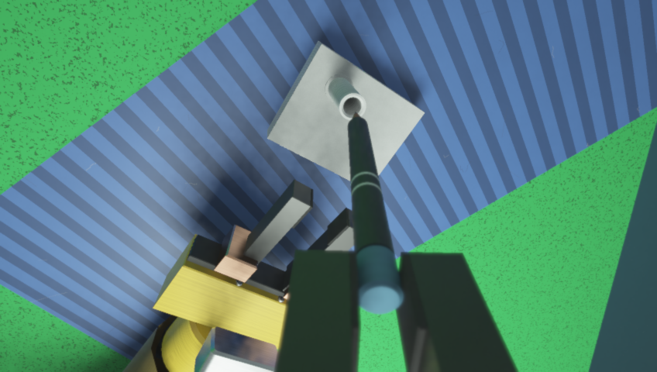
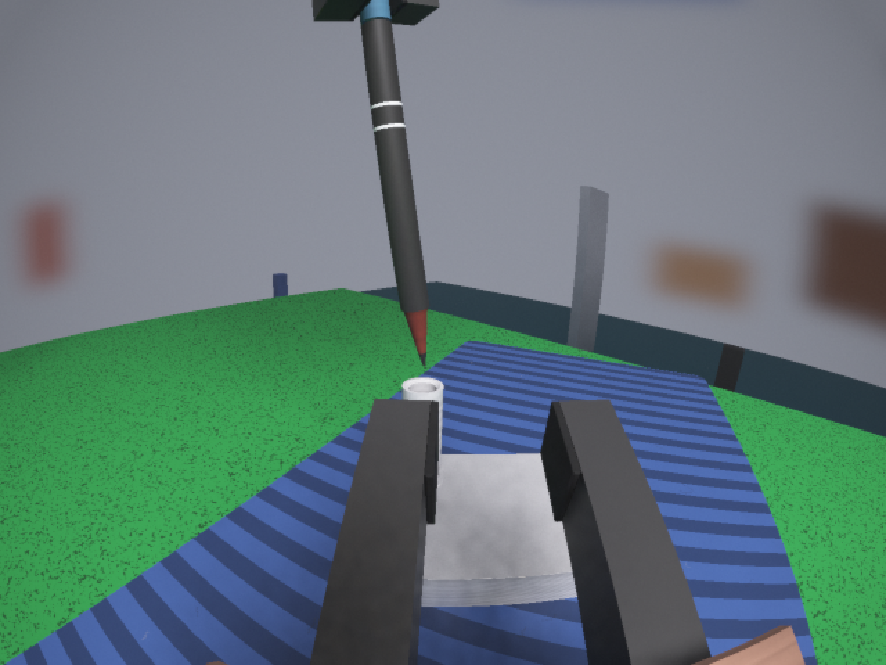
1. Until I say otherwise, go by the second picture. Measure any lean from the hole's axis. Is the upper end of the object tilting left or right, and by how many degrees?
Left, 9 degrees

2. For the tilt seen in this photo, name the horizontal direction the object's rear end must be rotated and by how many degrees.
Right, 9°

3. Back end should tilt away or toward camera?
away

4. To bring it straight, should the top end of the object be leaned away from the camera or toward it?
Lean it 5 degrees away from the camera.
